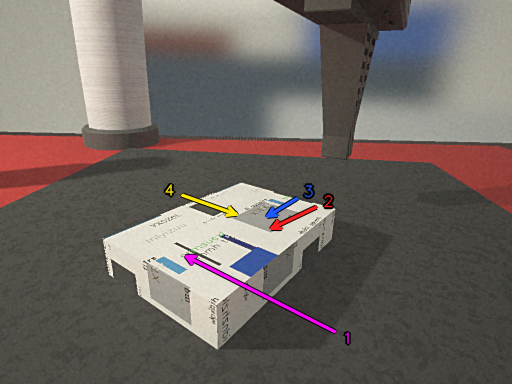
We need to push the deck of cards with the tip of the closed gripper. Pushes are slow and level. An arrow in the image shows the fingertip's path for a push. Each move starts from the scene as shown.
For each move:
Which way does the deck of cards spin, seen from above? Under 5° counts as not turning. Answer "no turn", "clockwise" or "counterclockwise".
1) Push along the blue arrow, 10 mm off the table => no turn
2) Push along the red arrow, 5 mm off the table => no turn
